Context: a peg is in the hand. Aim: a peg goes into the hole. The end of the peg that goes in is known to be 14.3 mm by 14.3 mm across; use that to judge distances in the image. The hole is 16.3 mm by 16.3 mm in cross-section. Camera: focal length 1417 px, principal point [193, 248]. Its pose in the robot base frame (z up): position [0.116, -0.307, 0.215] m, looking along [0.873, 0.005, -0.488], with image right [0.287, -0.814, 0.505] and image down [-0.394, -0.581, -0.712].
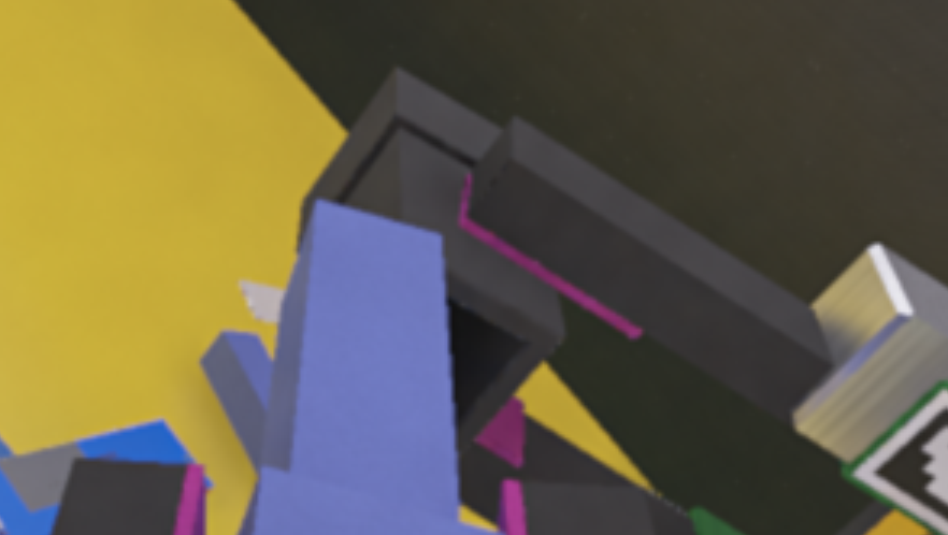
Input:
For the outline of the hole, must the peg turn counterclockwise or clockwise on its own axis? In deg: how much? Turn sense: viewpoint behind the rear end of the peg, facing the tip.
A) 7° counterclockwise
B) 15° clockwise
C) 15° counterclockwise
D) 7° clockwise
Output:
B
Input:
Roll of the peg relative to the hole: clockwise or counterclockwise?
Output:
Counterclockwise
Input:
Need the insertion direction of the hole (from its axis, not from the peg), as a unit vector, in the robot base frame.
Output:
[0.98, 0.19, -0.02]
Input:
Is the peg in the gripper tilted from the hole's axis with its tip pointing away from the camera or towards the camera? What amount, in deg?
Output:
0°
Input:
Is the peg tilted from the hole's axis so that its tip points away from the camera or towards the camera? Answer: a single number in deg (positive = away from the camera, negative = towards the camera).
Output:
0
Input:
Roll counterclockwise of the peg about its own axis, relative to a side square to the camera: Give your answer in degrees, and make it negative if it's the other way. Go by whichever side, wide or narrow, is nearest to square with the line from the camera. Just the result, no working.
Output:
-16
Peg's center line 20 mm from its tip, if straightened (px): [355, 366]
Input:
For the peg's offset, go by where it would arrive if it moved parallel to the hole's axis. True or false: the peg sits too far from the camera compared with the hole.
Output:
False
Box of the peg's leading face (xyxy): [285, 202, 435, 331]
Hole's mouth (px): [428, 360]
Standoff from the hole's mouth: 2.4 mm
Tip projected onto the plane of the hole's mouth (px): [359, 258]
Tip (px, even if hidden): [359, 268]
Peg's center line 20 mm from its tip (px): [355, 366]
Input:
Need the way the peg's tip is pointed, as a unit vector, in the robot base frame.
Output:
[0.98, 0.19, -0.02]
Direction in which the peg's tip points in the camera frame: [0.12, -0.48, 0.87]
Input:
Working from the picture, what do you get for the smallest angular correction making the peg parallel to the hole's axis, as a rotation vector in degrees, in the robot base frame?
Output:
[0, 0, 0]
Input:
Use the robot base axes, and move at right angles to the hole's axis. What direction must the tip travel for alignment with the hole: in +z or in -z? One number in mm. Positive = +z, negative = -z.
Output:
-6.9
